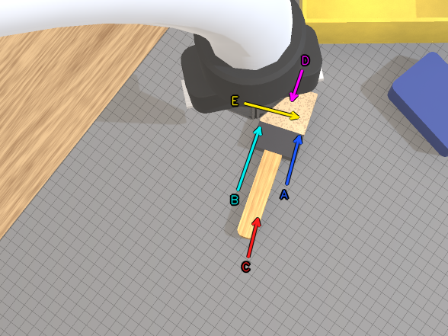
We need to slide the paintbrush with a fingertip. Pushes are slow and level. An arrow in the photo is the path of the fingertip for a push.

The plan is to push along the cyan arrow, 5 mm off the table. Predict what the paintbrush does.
It slides, and turns clockwise by about 15° (seen from above).
